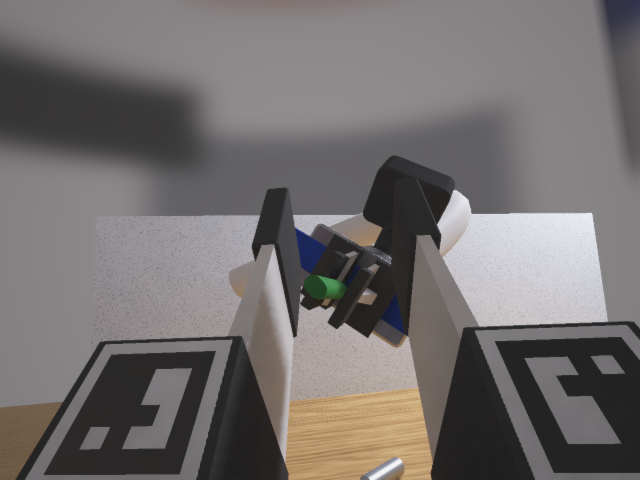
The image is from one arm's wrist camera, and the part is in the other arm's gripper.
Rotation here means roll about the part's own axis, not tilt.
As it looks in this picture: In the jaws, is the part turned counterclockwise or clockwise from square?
clockwise

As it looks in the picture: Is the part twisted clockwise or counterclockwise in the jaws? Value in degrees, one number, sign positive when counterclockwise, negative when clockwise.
-14.8

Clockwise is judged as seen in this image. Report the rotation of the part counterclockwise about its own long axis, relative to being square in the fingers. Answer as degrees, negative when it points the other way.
-14.8
